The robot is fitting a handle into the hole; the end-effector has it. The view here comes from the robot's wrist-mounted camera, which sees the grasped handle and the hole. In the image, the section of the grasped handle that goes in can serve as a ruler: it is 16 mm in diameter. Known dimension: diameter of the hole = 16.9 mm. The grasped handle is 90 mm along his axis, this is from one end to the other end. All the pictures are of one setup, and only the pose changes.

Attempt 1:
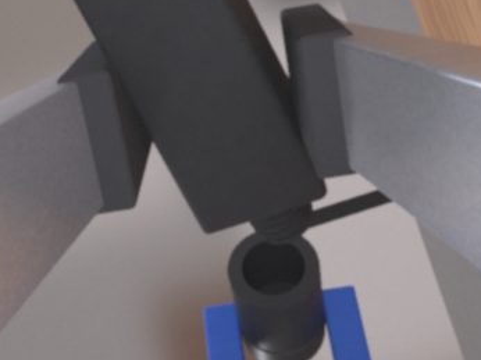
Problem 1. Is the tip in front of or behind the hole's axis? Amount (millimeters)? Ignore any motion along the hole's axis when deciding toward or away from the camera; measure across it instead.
1.2 mm behind
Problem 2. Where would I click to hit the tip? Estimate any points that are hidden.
[283, 218]

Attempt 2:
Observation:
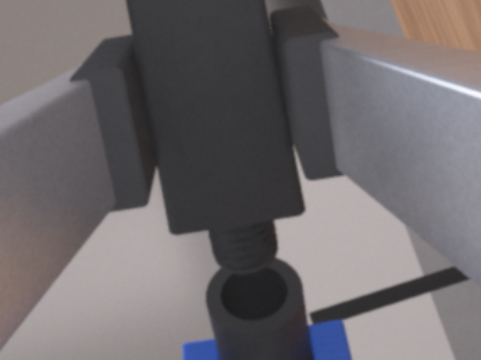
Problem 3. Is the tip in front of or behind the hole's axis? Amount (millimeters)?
0.2 mm in front
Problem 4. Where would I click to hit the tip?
[246, 251]

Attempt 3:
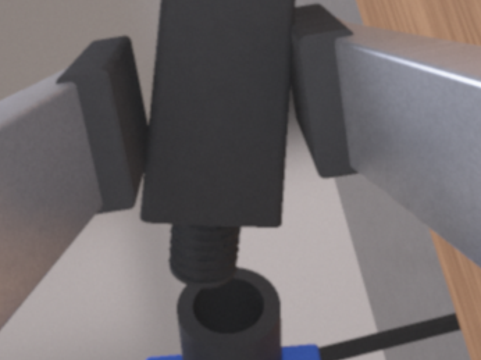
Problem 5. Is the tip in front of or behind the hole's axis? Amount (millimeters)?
1.2 mm behind
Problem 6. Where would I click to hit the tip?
[202, 267]

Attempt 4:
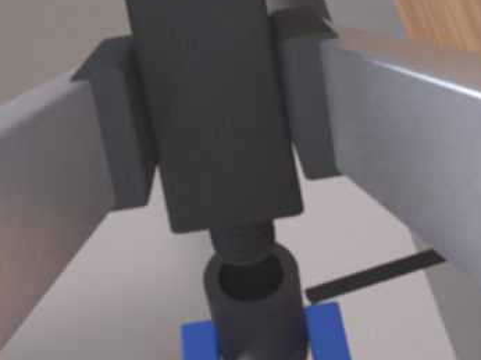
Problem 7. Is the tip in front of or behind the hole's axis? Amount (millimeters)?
0.0 mm
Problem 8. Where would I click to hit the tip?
[244, 241]
